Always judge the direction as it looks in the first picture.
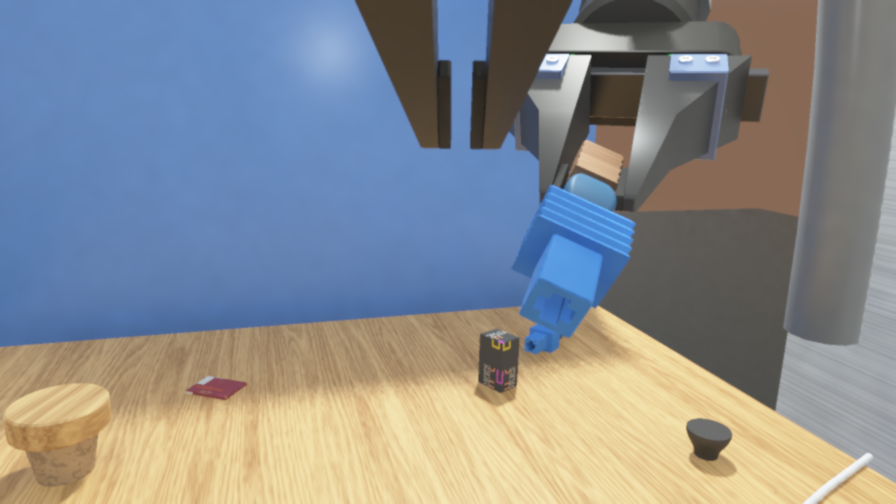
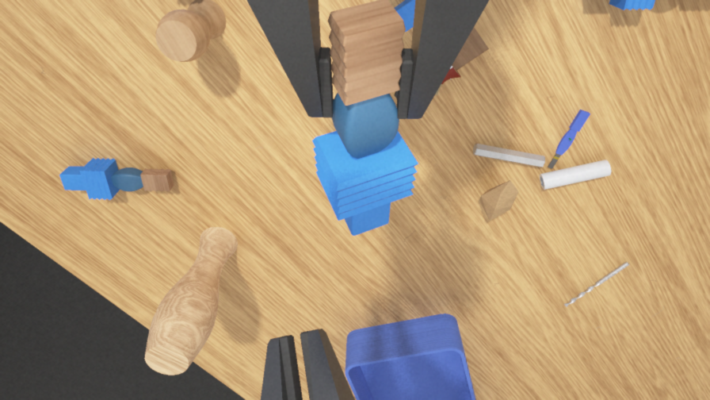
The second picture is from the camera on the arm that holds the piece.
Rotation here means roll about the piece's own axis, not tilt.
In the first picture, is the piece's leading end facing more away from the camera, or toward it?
Toward

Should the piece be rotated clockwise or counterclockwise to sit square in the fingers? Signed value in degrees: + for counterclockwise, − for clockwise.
24

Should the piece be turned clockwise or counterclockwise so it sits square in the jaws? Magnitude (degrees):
24° counterclockwise
